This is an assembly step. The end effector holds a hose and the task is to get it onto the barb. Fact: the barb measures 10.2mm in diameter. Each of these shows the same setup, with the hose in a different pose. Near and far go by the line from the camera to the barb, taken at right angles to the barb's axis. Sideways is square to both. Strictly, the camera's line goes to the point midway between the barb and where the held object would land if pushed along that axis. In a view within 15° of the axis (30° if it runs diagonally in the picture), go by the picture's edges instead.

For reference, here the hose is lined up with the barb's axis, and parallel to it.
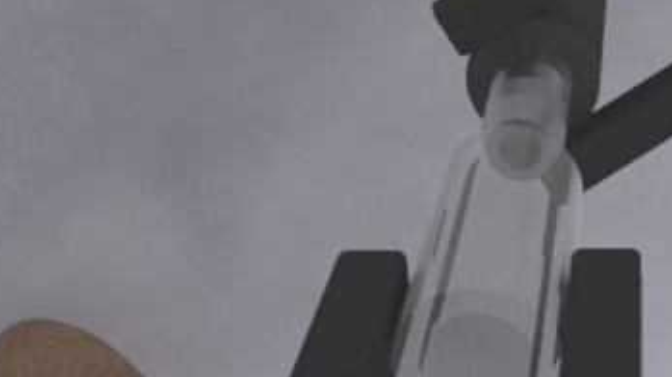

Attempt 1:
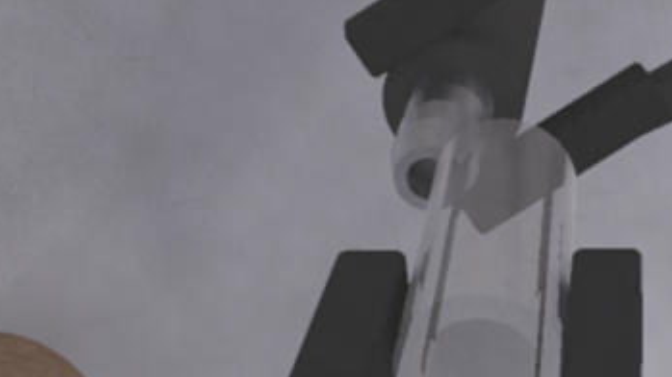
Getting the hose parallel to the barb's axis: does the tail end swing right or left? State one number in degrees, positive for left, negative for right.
2
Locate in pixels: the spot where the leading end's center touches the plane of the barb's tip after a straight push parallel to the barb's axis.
[506, 181]
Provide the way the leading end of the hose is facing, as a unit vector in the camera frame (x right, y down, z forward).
[-0.01, -0.52, 0.85]

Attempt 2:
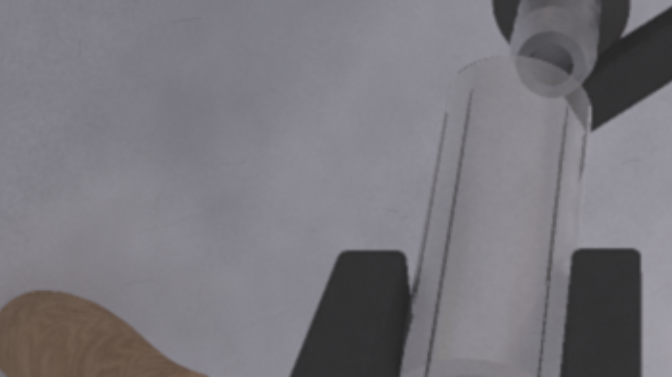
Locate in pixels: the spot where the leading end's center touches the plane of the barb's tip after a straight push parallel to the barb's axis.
[526, 66]
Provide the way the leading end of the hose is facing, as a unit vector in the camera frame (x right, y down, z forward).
[0.05, -0.81, 0.58]

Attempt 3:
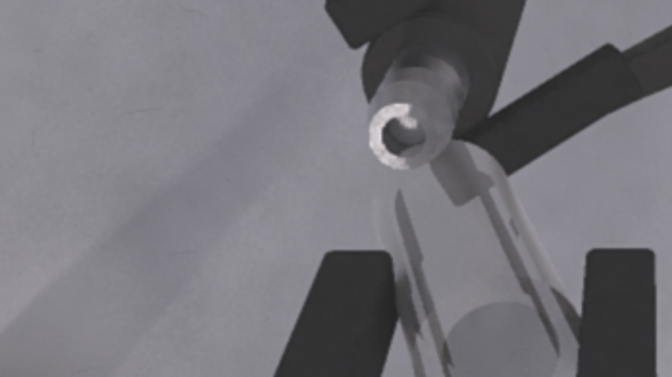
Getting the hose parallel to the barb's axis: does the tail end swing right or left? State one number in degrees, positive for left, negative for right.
14
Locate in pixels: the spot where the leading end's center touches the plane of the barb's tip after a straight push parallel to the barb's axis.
[451, 179]
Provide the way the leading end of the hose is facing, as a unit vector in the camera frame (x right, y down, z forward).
[-0.25, -0.42, 0.87]
